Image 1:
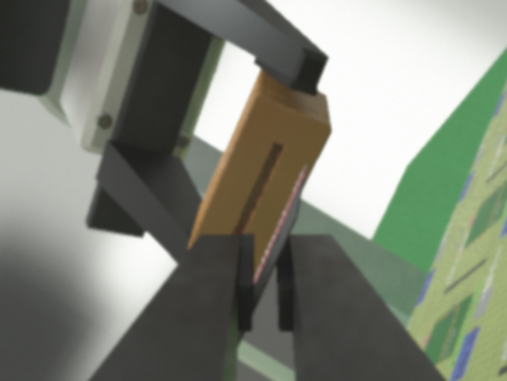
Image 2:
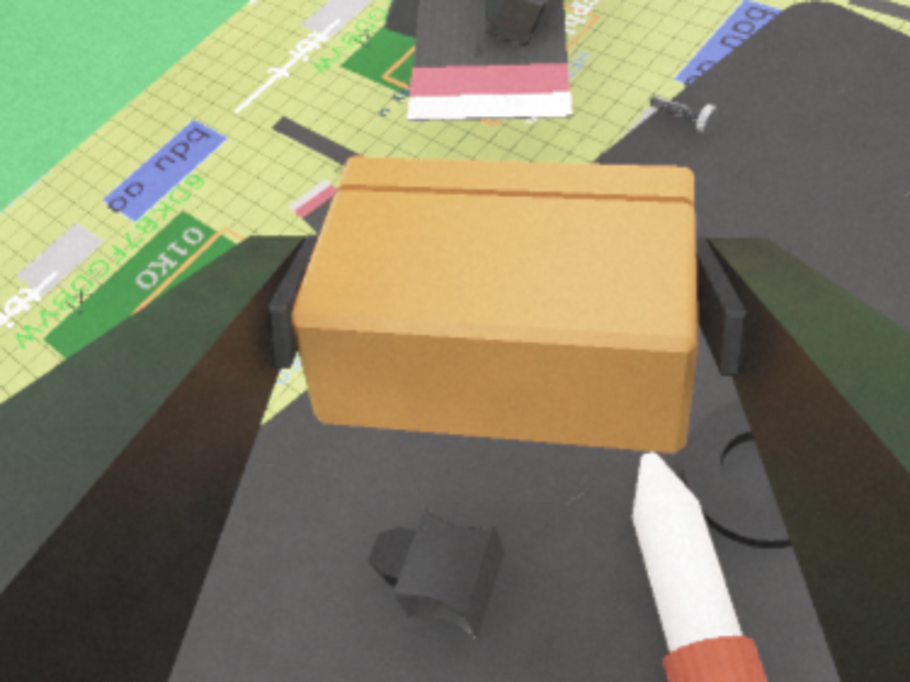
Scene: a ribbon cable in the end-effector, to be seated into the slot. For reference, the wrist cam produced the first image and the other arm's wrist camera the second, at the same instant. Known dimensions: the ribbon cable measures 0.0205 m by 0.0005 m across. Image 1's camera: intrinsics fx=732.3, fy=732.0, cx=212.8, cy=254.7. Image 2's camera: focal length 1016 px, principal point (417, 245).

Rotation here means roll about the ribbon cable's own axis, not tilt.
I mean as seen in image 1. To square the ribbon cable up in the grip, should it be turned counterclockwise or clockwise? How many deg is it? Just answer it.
Counterclockwise, 23°

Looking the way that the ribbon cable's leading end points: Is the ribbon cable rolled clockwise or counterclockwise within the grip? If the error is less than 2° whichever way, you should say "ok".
Clockwise

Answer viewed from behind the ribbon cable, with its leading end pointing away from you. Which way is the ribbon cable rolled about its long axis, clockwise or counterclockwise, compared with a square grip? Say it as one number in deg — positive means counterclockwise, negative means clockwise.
-23

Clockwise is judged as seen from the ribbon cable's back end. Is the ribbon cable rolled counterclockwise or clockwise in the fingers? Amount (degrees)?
Clockwise, 23°
